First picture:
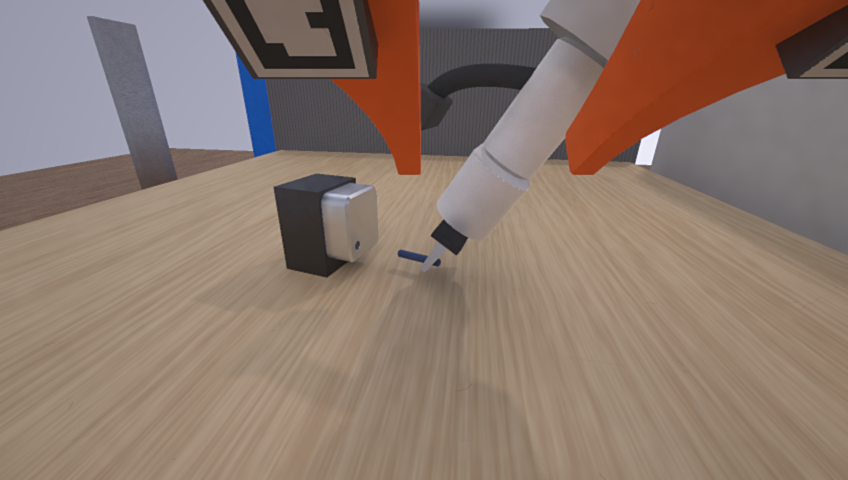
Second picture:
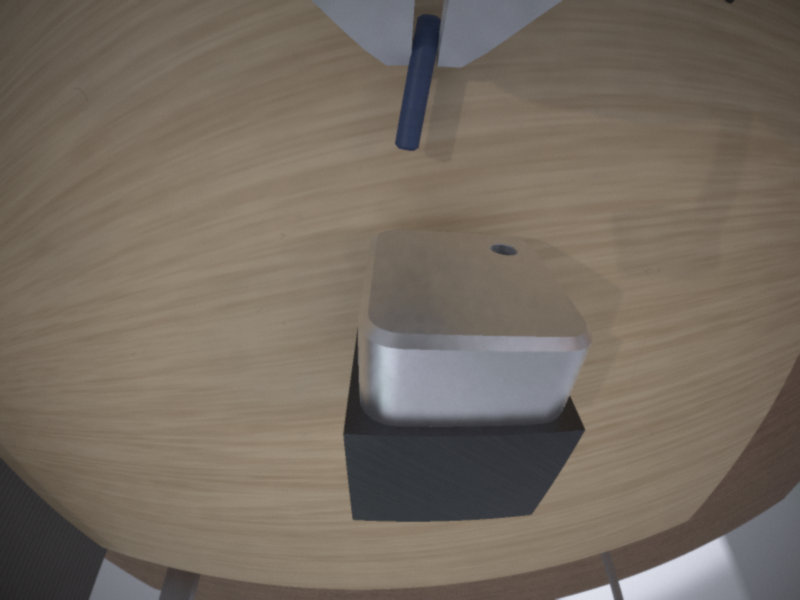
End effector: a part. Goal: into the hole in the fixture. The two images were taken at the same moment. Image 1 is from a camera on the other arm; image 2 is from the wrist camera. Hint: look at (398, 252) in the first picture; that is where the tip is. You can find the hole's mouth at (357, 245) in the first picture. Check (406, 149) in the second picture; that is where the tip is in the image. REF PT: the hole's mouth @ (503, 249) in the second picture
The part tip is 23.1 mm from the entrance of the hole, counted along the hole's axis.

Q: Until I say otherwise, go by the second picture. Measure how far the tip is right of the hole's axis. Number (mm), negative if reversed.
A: -30

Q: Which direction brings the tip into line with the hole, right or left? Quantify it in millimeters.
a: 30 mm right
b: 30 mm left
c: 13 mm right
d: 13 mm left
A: a

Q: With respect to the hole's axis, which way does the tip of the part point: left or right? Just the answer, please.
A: left

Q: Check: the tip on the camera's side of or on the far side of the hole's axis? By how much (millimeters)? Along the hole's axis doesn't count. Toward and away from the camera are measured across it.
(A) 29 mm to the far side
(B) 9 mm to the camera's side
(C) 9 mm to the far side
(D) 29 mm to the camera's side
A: C

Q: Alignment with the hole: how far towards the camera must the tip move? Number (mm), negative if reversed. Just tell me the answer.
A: 9
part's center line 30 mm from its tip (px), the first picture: (429, 260)
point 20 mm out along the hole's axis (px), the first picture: (380, 249)
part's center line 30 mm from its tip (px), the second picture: (425, 46)
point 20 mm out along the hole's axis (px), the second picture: (515, 178)
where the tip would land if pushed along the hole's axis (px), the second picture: (402, 225)
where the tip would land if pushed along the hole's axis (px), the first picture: (375, 248)
